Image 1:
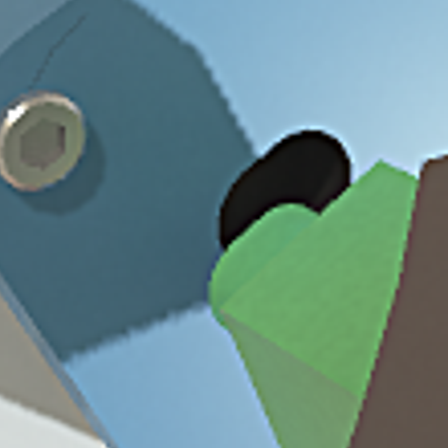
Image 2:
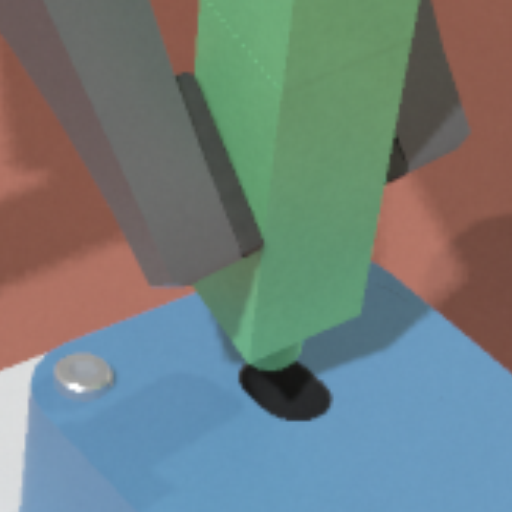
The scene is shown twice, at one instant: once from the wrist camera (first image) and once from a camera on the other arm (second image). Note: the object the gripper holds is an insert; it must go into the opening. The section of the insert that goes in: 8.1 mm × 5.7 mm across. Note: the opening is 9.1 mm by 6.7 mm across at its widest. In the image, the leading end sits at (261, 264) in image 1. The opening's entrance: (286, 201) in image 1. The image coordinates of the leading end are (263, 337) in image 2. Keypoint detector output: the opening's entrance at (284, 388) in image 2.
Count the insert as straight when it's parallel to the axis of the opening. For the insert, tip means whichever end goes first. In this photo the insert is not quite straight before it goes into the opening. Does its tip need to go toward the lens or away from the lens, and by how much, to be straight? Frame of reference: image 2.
Toward the lens, 14°

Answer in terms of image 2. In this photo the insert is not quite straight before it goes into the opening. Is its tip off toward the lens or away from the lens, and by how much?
Away from the lens, 14°

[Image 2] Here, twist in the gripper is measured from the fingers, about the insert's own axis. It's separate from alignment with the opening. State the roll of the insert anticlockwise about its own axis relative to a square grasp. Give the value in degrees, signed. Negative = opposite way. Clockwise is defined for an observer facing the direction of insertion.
-5

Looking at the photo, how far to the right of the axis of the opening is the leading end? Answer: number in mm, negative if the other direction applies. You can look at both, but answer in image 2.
-2.8

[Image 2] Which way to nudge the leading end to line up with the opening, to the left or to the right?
right

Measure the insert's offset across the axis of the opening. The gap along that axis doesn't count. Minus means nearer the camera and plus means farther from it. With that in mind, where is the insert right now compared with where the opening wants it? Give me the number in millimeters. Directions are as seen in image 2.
+2.6 mm

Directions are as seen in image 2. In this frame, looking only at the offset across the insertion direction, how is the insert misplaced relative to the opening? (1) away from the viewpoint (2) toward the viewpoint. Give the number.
1

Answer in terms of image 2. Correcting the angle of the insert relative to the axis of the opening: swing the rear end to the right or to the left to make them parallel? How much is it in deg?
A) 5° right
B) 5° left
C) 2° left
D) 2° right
D

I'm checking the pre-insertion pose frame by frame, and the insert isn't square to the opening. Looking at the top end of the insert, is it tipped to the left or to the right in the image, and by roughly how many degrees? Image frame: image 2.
To the left, about 2°
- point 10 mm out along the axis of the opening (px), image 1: (357, 251)
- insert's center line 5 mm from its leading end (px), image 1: (312, 294)
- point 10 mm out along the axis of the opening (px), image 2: (301, 305)
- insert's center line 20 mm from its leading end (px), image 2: (281, 198)
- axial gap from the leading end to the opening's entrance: 3.4 mm
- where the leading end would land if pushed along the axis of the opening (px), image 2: (258, 365)
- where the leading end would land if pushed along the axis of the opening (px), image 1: (239, 246)
